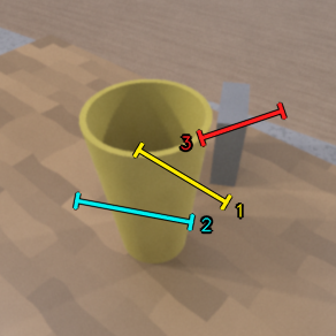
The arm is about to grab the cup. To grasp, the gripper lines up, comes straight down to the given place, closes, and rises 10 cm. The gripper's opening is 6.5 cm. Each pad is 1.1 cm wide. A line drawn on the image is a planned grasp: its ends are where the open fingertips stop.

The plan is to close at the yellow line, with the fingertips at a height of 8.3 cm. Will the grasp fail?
No
